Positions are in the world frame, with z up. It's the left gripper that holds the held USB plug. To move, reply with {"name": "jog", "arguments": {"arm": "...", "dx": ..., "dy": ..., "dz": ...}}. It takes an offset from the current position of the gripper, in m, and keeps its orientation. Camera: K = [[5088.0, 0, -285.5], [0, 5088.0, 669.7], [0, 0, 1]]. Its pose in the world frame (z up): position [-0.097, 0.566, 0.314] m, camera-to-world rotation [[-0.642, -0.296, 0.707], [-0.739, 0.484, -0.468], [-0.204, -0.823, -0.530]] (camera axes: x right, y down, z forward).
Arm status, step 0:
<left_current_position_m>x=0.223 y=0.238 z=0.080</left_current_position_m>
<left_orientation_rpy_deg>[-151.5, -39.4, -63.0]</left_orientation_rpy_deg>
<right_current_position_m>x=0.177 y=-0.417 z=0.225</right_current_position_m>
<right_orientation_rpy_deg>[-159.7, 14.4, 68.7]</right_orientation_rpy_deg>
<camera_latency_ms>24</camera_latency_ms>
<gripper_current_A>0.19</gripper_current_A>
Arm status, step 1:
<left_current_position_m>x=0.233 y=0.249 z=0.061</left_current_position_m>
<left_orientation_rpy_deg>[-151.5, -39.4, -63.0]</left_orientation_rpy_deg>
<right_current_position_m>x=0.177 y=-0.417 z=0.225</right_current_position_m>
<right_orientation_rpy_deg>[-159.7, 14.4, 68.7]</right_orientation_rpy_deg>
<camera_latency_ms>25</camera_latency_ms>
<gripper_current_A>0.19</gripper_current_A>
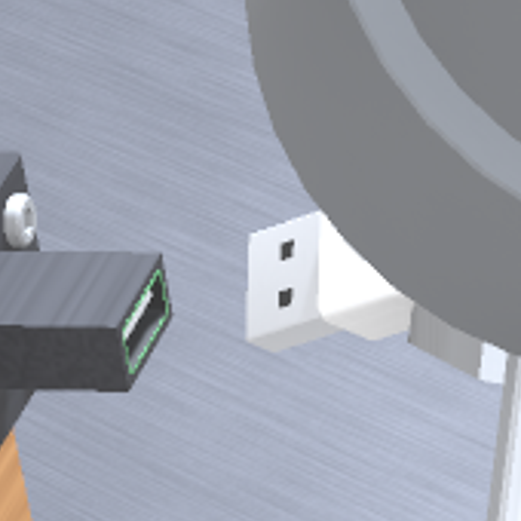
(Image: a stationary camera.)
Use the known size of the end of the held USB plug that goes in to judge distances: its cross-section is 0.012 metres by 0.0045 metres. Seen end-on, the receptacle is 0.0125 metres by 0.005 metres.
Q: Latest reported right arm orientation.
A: [-159.7, 14.4, 68.7]

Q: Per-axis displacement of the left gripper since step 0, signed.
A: x=0.010 y=0.011 z=-0.019

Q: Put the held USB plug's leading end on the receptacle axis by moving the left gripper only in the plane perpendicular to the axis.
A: {"name": "jog", "arguments": {"arm": "left", "dx": 0.000, "dy": -0.001, "dz": -0.004}}

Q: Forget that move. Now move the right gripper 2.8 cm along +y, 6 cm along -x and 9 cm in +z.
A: {"name": "jog", "arguments": {"arm": "right", "dx": -0.060, "dy": 0.028, "dz": 0.090}}
